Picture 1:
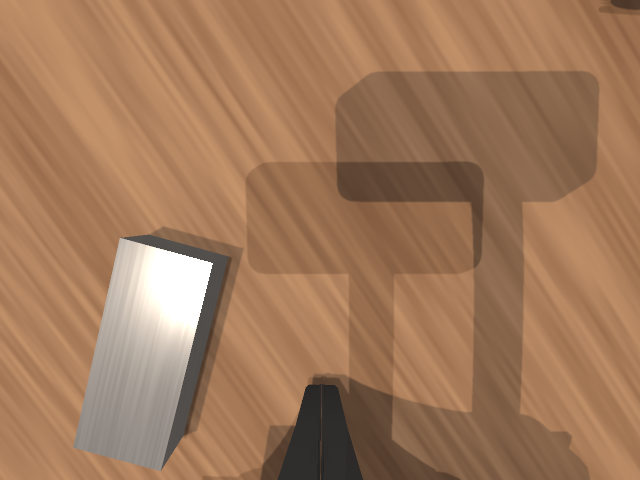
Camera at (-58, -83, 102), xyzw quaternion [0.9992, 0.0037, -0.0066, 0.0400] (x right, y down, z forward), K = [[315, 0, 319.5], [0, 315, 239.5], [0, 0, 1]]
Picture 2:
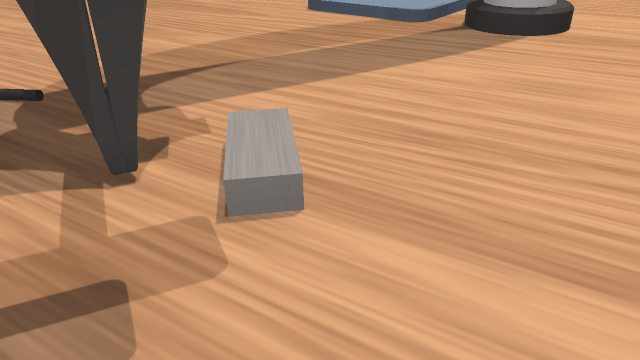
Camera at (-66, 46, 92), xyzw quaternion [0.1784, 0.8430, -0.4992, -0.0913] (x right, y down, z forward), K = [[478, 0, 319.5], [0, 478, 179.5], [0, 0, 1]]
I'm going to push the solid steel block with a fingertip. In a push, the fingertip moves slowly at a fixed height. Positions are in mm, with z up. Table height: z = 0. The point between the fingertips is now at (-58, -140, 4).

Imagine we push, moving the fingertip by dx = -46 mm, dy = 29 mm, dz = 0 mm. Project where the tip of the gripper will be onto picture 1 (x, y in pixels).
(178, 299)

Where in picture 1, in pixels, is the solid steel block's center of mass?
(154, 347)

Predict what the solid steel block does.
It slides, and turns counterclockwise by about 25° (seen from above).

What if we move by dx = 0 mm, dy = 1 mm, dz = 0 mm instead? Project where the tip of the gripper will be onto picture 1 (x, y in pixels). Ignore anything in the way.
(321, 385)

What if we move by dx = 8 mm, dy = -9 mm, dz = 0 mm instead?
(346, 417)

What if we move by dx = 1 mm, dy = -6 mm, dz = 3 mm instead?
(324, 413)
